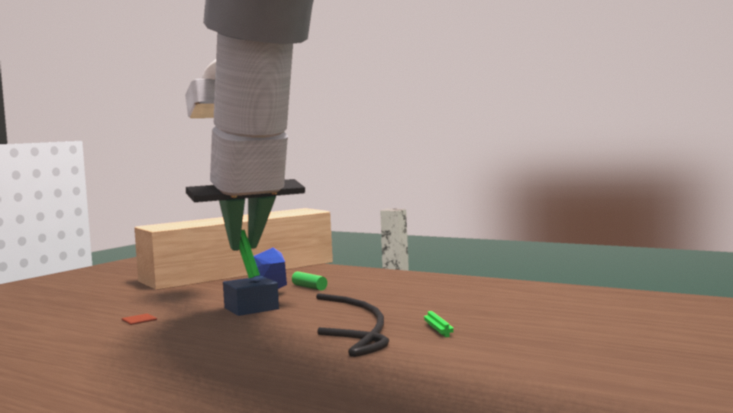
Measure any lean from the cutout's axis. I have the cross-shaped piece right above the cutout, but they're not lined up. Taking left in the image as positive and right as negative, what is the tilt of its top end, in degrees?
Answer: 14.8°

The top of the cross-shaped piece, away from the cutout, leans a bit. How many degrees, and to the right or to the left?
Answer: 14.8° to the left

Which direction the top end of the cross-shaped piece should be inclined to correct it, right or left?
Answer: It should be inclined to the right.

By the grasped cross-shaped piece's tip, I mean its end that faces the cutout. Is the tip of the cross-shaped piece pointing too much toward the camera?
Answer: Yes

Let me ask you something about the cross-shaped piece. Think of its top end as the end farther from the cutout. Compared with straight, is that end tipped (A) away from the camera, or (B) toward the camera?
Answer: A
